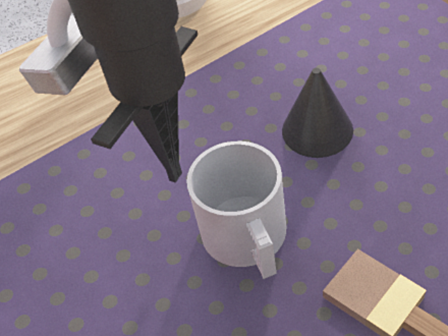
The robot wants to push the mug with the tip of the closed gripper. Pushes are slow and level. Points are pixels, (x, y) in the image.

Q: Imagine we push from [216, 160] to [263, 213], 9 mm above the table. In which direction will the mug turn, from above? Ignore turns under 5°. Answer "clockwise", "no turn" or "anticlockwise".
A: clockwise
